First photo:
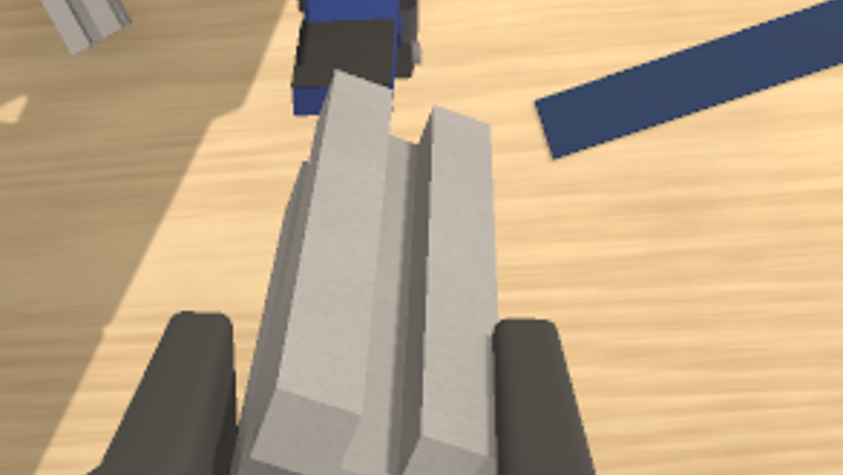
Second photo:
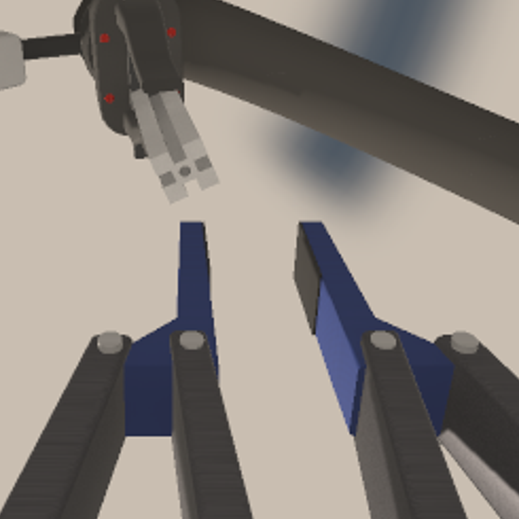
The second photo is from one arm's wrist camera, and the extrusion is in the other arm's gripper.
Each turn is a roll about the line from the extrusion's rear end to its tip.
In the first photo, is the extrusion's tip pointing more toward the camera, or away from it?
away
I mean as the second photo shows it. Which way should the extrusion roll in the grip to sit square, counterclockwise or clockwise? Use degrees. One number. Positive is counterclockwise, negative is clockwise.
-20
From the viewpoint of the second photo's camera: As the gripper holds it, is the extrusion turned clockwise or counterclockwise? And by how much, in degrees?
20 degrees counterclockwise
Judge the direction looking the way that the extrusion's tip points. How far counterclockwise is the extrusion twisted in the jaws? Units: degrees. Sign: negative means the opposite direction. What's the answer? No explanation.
-20
